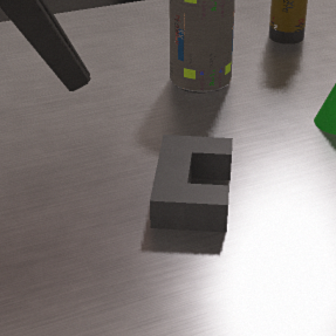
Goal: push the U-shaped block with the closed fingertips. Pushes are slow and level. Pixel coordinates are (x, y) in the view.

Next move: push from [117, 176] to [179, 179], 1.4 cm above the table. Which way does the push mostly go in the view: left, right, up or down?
right

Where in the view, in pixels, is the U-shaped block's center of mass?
[187, 180]

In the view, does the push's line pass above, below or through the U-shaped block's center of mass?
Through it

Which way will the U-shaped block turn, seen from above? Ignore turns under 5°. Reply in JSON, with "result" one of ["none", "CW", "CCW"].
{"result": "none"}
